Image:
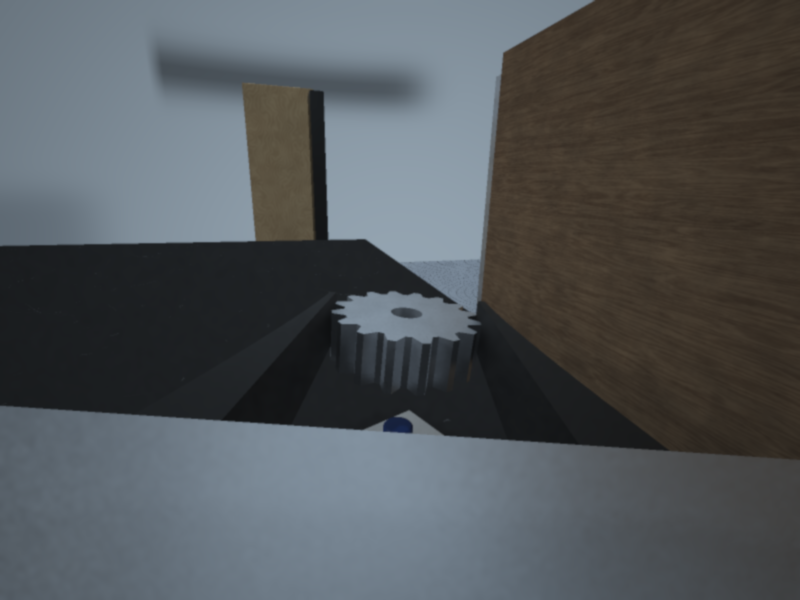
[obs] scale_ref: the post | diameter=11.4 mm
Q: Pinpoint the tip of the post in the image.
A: (398, 424)
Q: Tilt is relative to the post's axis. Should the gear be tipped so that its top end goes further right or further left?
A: left
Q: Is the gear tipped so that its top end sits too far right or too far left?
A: right
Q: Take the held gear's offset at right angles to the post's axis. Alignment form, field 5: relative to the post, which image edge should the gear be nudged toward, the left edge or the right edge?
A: Left edge
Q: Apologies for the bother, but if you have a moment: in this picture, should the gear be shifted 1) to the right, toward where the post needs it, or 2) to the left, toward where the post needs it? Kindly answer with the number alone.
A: 2
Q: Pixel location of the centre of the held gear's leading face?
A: (402, 357)
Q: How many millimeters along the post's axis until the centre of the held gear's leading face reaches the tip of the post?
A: 22.4 mm
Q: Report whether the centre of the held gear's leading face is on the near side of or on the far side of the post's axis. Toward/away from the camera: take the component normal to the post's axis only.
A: far side
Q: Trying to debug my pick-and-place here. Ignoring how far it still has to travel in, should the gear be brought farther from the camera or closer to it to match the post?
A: Closer
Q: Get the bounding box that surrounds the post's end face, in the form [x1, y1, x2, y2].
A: [384, 416, 411, 432]
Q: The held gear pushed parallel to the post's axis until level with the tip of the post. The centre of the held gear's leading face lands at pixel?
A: (400, 407)
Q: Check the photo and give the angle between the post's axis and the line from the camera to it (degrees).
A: 55
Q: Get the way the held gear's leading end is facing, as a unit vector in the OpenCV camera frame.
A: [-0.09, 0.95, 0.30]
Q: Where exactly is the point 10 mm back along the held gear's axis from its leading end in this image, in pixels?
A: (404, 333)
